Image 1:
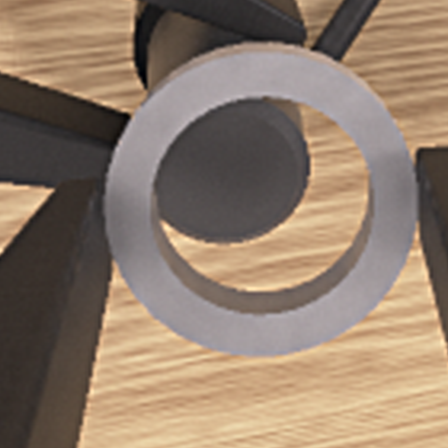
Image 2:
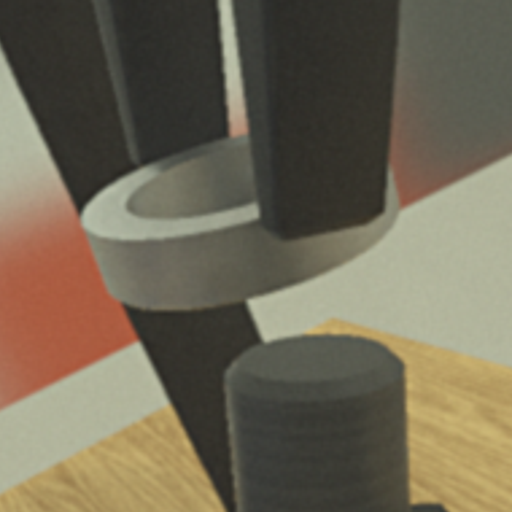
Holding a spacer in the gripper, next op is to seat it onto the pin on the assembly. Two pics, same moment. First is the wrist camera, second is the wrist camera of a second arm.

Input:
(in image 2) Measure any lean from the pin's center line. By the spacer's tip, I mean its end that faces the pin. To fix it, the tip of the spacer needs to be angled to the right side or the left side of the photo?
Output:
It needs to be angled to the left side.
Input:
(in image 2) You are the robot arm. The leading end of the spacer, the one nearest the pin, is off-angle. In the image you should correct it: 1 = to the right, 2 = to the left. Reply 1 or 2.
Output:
2
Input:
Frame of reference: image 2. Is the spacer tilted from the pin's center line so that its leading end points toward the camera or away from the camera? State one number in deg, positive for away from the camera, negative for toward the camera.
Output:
7
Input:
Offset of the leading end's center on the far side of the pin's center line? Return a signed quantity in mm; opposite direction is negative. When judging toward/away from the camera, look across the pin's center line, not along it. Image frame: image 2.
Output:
2.1
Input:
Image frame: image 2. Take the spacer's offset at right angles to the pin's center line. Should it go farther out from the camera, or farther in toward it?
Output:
Farther in toward the camera, 2.1 mm.
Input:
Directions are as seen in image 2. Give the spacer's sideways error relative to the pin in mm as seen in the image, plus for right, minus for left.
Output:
-6.8 mm
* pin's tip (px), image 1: (227, 176)
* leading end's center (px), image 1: (263, 188)
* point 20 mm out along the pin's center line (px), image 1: (232, 246)
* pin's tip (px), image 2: (314, 355)
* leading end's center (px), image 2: (253, 241)
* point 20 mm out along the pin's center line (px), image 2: (304, 206)
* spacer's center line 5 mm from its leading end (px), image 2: (242, 205)
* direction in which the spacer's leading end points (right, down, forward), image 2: [0.21, 0.85, 0.48]
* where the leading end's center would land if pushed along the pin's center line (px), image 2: (263, 354)
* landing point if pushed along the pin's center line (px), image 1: (256, 139)
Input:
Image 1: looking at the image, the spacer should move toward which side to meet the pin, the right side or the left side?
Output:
the left side
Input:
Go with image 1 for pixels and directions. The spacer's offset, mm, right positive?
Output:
4.7 mm
